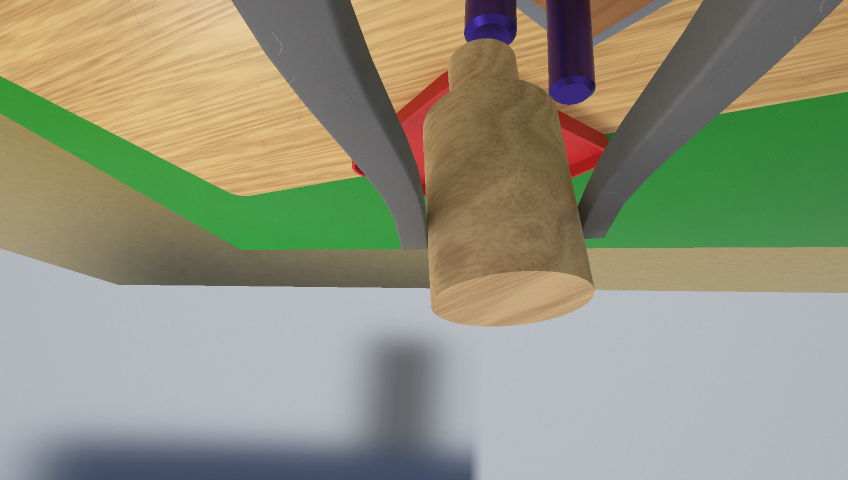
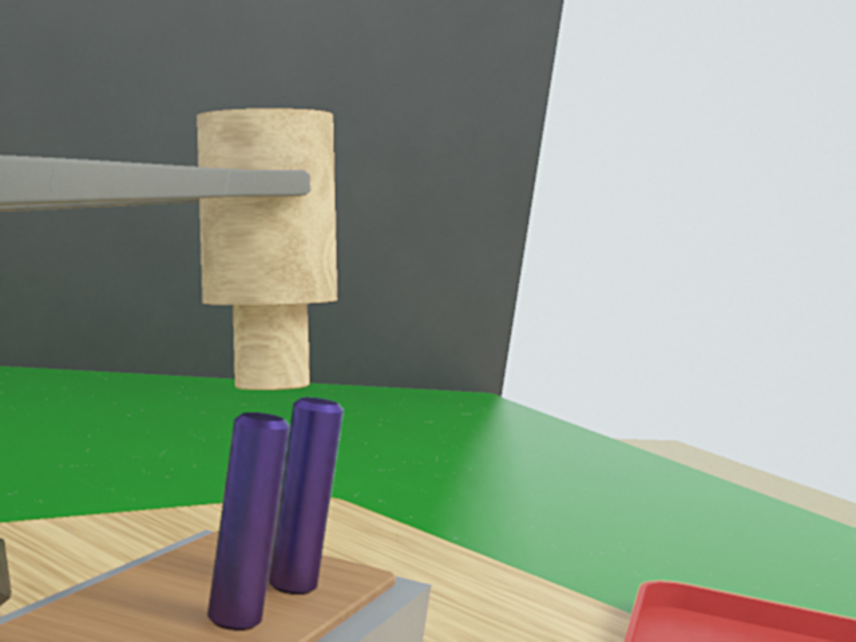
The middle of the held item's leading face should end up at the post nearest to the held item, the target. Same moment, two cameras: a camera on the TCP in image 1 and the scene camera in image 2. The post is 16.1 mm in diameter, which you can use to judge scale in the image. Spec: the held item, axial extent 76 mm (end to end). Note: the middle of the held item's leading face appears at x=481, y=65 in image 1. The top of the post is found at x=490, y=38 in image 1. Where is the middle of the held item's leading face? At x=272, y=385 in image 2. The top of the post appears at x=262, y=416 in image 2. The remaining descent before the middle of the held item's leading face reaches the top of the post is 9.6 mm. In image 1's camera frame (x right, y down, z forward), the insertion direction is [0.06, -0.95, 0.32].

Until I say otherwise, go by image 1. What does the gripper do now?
Tilt the held item's tail end 6° to the left and 8° further from the camera, pivoting on its leading end. Move the held item 0.2 cm to the right and 0.1 cm nearer to the camera. Then push it straight on.
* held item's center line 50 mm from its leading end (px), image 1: x=499, y=207
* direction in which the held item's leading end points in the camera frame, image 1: [-0.04, -0.89, 0.45]
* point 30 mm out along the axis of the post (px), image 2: x=277, y=312
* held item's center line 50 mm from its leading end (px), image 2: x=267, y=208
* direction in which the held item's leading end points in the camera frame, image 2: [0.02, 1.00, 0.06]
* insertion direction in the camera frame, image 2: [-0.15, 0.98, 0.10]
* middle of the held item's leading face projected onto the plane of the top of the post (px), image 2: x=267, y=418
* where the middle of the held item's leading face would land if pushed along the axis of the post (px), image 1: x=482, y=39
